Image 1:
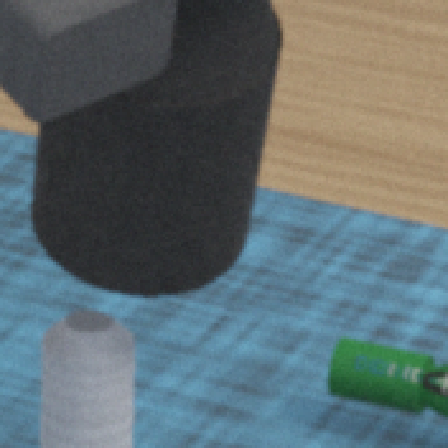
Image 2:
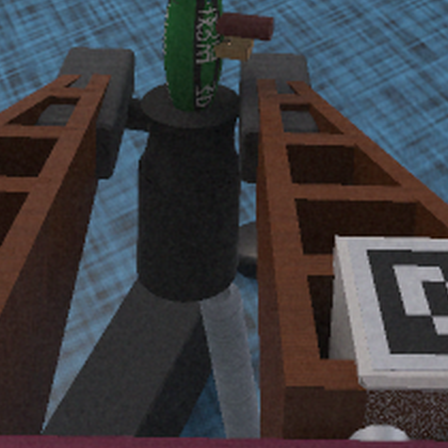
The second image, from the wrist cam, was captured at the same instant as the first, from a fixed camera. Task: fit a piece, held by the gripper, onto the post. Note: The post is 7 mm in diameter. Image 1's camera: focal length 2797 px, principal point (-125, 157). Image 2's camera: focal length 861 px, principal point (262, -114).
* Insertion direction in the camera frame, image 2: [0.08, 0.85, 0.52]
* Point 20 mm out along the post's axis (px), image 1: (93, 74)
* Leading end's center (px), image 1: (138, 220)

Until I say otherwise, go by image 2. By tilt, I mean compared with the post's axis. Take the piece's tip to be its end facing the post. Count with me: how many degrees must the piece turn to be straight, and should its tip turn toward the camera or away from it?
16 degrees, away from the camera.

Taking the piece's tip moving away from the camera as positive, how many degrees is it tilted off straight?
-16°

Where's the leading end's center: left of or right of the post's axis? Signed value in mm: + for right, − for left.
-4

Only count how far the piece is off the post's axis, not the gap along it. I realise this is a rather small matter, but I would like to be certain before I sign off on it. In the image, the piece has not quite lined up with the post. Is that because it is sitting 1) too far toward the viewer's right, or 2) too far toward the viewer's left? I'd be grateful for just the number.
2
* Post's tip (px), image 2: (219, 293)
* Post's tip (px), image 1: (88, 321)
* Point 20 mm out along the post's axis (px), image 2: (205, 214)
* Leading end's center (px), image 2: (187, 268)
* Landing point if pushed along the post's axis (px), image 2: (192, 295)
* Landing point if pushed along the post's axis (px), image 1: (136, 305)

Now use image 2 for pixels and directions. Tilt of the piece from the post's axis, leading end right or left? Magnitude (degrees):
Left, 11°

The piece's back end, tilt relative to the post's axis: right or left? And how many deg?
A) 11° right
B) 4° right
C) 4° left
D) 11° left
A
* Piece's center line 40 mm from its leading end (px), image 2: (194, 39)
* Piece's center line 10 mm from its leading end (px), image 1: (152, 122)

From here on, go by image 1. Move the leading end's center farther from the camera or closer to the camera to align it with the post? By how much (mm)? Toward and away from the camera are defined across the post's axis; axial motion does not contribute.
Closer, 3 mm

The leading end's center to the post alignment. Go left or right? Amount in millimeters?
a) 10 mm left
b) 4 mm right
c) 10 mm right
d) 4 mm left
d
